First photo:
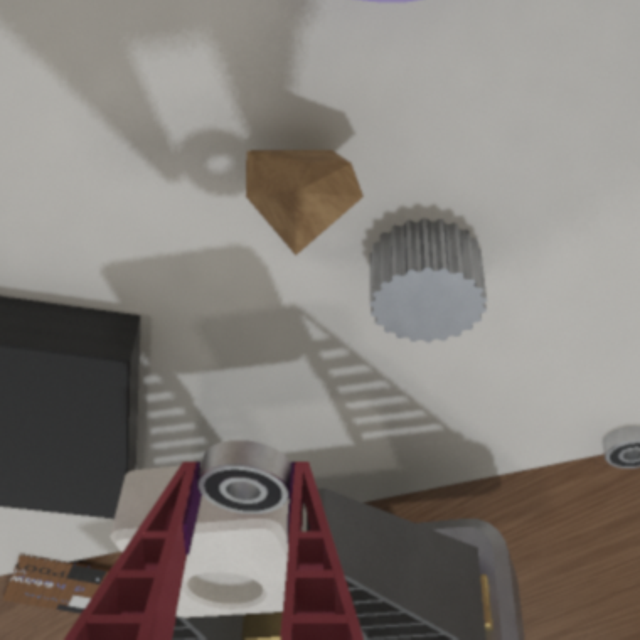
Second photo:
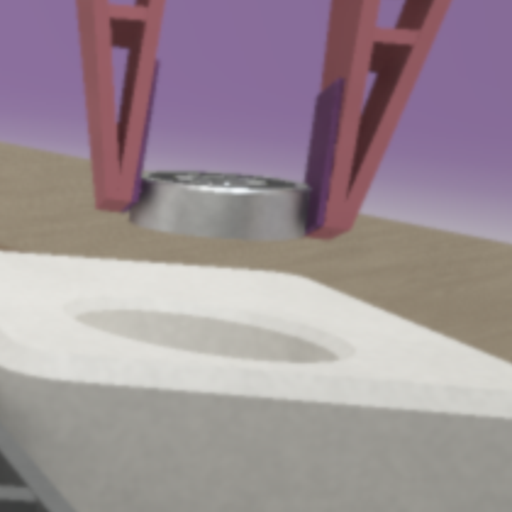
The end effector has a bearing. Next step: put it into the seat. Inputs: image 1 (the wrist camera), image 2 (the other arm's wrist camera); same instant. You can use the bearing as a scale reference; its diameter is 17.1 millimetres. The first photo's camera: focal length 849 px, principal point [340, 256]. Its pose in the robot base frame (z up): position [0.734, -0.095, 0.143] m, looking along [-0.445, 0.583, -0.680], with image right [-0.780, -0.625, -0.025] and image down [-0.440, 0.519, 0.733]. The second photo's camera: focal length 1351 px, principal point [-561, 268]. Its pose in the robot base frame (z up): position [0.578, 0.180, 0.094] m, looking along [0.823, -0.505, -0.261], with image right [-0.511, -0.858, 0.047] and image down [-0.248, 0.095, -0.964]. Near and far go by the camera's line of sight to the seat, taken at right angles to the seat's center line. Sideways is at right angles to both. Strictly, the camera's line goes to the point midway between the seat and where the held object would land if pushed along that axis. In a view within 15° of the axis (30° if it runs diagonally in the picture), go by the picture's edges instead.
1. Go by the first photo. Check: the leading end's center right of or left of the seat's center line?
right
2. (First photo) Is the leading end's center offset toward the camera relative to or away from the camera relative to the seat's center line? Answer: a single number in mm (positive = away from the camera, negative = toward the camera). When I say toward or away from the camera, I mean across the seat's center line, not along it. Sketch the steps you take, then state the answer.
The first photo: leading end at [247, 466], seat at [224, 591]
The second photo: leading end at [214, 226], seat at [202, 326]
Let g be the gap along the axis, d the offset away from the first photo's camera, and s the offset to the right in the first photo
s ≈ 1.2 mm
In the first photo it looks -22.2 mm out along the axis: 0.91 g + 0.4 d = -22.2
In the second photo it looks 11.2 mm out along the axis: 0.98 g - 0.19 d + 0.01 s = 11.2
Solving: g = 0.5 mm, d = -56.5 mm
=> -56.5
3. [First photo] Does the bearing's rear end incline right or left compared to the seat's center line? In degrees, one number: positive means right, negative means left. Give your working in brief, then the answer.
Leading end at [247, 466]
10 mm back along its center line: [239, 514]
If it were straight, that would be at [241, 514]
The difference has a component of 2.2 px left
At about 5.57 px/mm, that's 2.2 / 5.57 = 0.4 mm
Its rear end leans asin(0.4 / 10) = 2° that way, so its leading end points right
=> -2
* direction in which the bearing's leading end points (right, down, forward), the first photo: [0.08, -0.69, 0.72]
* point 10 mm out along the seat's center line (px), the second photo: [225, 197]
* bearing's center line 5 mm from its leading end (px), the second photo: [219, 182]
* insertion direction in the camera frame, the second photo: [-0.05, 0.98, 0.21]
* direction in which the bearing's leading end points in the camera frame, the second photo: [-0.02, 0.98, 0.19]
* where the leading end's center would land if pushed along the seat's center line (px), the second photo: [213, 231]
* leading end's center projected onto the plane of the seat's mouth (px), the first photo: [248, 463]
